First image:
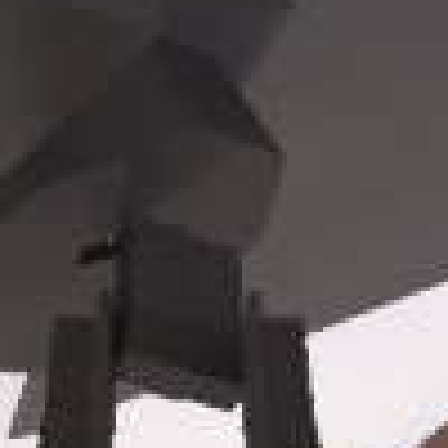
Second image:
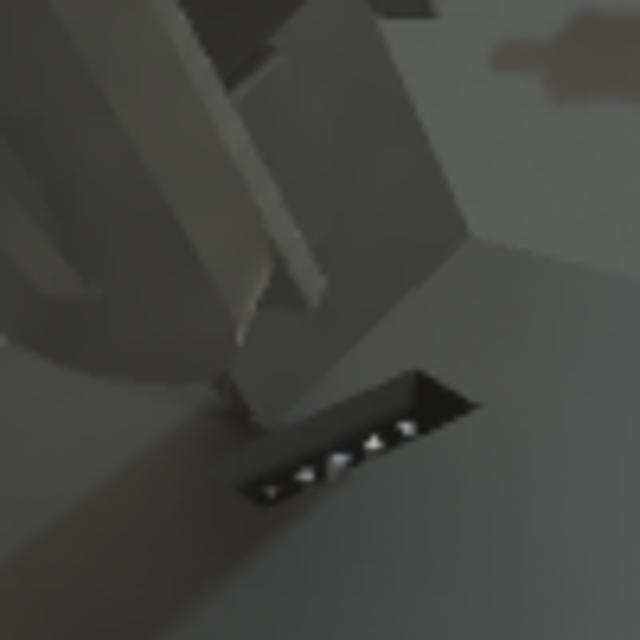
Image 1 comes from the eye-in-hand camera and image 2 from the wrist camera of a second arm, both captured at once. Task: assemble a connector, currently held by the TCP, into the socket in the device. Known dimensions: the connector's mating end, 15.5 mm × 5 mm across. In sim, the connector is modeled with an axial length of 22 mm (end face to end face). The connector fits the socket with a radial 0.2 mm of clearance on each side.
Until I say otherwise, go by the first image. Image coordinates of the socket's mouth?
(129,245)
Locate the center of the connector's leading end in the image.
(179,243)
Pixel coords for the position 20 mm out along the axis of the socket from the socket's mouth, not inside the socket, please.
(201,367)
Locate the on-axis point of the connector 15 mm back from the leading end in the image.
(179,334)
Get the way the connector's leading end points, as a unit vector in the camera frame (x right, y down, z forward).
[0.00, -0.73, 0.68]
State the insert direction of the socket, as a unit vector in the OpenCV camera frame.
[-0.47, -0.77, 0.44]
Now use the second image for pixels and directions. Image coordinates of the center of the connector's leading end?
(341,316)
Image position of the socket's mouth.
(342,436)
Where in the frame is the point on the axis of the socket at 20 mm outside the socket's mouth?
(374,98)
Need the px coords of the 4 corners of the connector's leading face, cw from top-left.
(213,393), (413,198), (472,237), (267,436)
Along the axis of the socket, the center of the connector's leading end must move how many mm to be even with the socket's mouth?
4 mm
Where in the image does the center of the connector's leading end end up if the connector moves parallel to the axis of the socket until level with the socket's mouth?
(335,378)
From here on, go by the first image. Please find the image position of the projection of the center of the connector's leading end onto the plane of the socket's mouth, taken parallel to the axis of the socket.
(165,219)
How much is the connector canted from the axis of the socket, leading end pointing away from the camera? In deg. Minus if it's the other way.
21
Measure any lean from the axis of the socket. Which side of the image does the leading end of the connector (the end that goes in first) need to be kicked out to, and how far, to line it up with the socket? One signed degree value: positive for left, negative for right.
23°
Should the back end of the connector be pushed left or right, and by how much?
Right, 23°
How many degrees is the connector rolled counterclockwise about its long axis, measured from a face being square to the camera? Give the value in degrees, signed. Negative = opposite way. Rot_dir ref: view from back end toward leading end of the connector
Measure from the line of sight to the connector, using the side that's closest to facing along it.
-28
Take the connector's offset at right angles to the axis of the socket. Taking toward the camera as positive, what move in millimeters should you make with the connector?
-1 mm
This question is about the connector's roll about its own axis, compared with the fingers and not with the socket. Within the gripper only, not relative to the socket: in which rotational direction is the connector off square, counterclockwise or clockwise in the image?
Clockwise
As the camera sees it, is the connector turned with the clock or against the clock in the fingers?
with
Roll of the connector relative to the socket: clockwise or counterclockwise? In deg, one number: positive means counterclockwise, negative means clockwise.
-3
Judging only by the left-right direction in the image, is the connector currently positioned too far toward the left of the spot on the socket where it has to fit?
No
